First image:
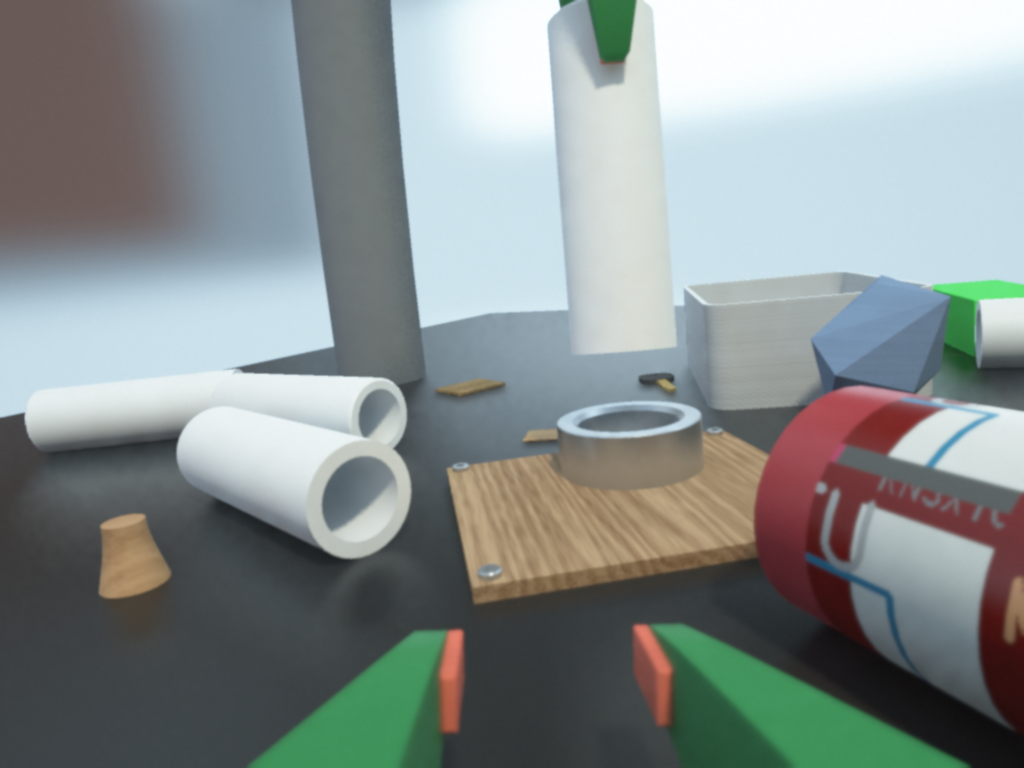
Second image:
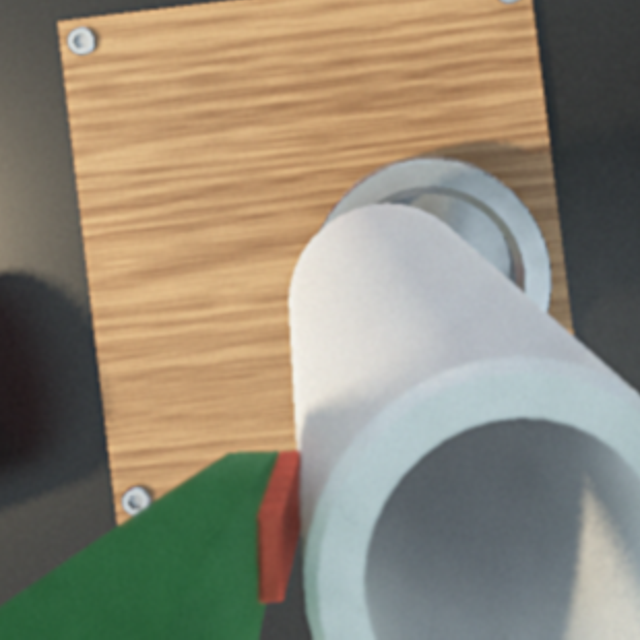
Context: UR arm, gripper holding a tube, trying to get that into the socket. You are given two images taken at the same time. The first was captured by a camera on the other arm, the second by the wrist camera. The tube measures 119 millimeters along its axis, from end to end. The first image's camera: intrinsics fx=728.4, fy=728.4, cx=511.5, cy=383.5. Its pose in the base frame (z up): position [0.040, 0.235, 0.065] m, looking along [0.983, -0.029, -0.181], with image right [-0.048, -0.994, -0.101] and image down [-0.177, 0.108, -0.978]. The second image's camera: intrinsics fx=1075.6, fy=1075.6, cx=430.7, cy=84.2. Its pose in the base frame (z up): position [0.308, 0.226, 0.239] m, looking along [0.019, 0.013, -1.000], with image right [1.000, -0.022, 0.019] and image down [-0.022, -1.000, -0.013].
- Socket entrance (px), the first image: x=627, y=417
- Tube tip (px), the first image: x=623, y=350
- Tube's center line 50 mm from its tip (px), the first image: x=613, y=212
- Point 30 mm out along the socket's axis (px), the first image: x=622, y=340
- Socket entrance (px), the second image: x=430, y=281
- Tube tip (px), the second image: x=385, y=299
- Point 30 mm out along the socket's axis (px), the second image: x=432, y=307
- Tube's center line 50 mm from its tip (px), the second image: x=418, y=366
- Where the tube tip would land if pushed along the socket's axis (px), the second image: x=388, y=276
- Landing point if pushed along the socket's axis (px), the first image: x=629, y=423
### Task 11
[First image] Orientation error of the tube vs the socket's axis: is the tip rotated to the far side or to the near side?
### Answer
Near side
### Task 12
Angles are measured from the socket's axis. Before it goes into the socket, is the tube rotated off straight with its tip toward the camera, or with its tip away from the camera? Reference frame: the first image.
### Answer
It's rotated with its tip toward the camera.
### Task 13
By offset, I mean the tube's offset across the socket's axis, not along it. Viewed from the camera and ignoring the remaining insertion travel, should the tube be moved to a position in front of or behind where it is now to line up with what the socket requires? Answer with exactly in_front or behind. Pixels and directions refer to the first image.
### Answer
behind
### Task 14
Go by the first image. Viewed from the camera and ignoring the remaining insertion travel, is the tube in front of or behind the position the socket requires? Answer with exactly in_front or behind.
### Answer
in_front
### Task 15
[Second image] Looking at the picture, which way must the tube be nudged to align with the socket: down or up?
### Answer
Down
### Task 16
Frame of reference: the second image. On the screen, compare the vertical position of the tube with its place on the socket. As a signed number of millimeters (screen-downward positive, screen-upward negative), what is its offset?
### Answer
-1.2 mm
